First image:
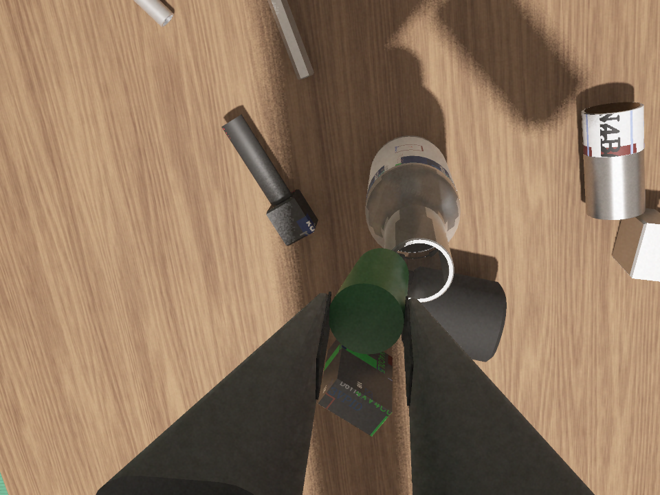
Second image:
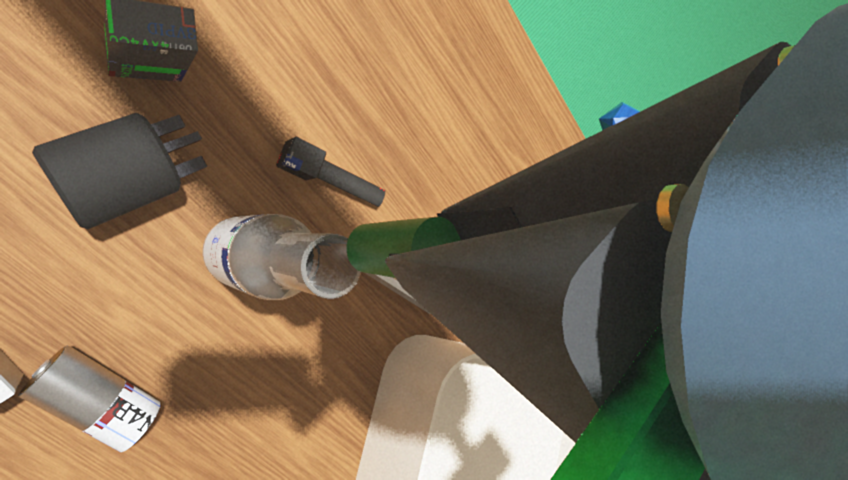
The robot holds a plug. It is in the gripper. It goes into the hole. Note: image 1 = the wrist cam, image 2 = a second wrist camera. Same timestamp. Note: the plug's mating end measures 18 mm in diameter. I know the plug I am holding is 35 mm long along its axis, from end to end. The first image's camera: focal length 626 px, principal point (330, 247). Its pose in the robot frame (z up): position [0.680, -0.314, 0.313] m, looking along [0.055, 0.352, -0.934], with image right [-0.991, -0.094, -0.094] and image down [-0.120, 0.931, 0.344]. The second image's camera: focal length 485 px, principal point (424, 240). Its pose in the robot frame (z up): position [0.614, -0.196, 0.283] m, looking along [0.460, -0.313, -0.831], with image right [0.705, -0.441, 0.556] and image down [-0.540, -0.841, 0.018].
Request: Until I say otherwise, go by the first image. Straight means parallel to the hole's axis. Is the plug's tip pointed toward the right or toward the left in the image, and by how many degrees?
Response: Toward the right, 5°

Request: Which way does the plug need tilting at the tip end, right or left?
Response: Left

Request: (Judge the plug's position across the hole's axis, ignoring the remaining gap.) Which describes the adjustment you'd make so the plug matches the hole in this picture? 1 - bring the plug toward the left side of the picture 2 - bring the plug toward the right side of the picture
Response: 2

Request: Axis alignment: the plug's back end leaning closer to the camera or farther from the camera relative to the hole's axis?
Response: closer

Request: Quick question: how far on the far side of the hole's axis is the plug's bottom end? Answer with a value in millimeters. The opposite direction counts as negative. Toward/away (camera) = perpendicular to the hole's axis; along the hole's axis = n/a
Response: -1.9

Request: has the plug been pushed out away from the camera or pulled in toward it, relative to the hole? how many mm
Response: pulled in toward the camera, 1.9 mm
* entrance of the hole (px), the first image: (418, 271)
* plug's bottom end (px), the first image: (381, 274)
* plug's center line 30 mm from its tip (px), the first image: (368, 311)
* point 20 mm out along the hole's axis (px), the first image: (421, 298)
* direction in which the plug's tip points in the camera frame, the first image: [0.19, -0.28, 0.94]
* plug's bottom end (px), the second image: (367, 248)
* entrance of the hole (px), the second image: (332, 266)
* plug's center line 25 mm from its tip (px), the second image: (414, 249)
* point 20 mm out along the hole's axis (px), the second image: (359, 270)
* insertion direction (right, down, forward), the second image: [-0.56, -0.02, 0.83]
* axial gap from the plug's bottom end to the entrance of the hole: 6.2 mm
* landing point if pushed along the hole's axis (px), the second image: (359, 247)
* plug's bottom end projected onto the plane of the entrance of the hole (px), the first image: (381, 266)
